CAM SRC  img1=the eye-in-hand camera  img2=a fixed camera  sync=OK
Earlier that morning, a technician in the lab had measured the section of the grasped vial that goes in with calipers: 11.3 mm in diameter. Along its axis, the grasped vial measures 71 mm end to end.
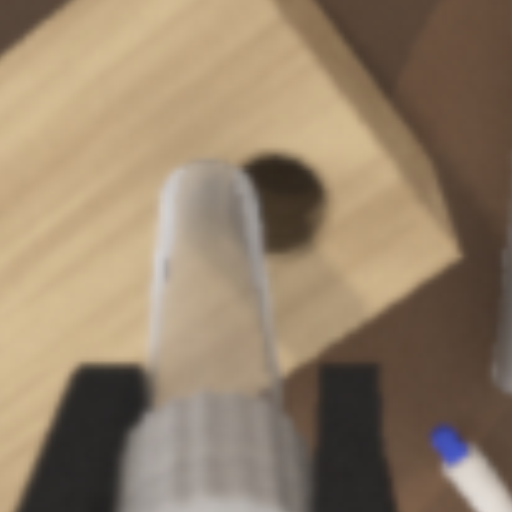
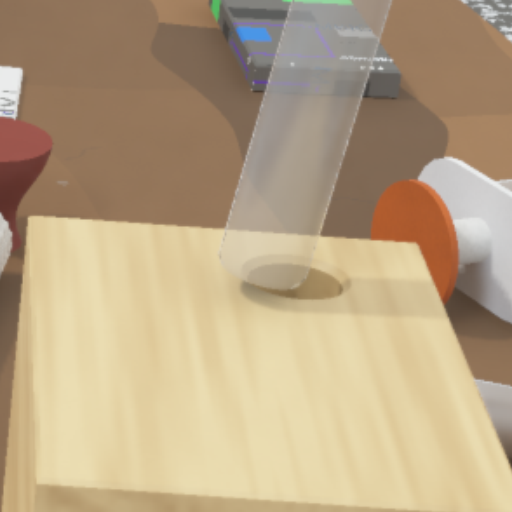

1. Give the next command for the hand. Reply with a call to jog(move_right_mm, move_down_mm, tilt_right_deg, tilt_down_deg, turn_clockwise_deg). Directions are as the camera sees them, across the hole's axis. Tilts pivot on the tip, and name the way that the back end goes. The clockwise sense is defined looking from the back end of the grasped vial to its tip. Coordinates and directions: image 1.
jog(7.6, 1.2, -7, -6, 0)
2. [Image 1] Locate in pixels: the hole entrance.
[275, 206]
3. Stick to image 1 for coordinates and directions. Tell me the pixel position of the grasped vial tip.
[208, 202]
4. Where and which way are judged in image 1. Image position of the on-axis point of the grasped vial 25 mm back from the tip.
[210, 290]
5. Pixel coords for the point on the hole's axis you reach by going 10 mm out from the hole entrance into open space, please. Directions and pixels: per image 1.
[270, 229]
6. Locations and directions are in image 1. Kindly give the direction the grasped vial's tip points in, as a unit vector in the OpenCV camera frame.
[-0.11, -0.42, 0.90]
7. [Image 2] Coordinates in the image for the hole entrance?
[295, 276]
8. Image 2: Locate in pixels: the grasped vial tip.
[260, 271]
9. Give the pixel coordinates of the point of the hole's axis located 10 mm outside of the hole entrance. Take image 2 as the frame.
[306, 203]
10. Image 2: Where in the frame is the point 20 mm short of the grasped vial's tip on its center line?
[305, 122]
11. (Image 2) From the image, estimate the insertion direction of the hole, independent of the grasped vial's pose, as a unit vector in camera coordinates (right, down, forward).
[-0.07, 0.91, 0.41]
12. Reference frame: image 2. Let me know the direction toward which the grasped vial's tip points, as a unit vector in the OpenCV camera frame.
[-0.22, 0.90, 0.37]
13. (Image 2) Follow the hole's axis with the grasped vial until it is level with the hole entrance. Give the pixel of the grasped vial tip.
[257, 291]
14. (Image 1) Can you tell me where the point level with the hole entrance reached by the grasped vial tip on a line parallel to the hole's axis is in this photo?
[210, 197]
